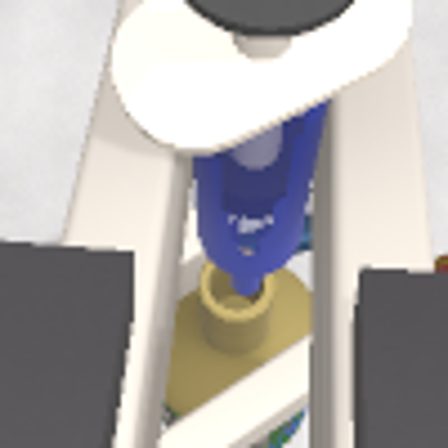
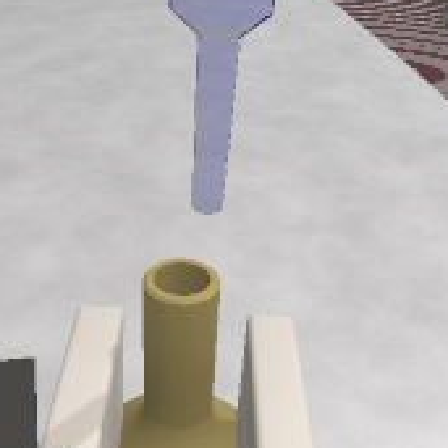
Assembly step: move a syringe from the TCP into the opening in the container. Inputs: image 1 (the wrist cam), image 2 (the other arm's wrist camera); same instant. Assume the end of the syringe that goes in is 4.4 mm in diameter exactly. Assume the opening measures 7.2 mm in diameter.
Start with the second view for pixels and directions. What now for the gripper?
Shift the syringe 3 mm left. Then slide it straight in.
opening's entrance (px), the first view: [236, 283]
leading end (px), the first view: [246, 281]
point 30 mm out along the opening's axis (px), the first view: [239, 210]
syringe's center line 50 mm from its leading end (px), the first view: [255, 141]
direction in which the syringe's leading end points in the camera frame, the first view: [-0.04, 0.37, 0.93]
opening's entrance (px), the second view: [181, 278]
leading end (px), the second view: [207, 206]
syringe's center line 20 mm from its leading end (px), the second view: [218, 42]
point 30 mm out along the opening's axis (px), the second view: [188, 46]
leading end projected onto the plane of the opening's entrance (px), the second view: [203, 282]
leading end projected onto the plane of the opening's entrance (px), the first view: [244, 303]
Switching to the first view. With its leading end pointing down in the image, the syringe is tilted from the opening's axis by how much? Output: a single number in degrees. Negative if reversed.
-1.4
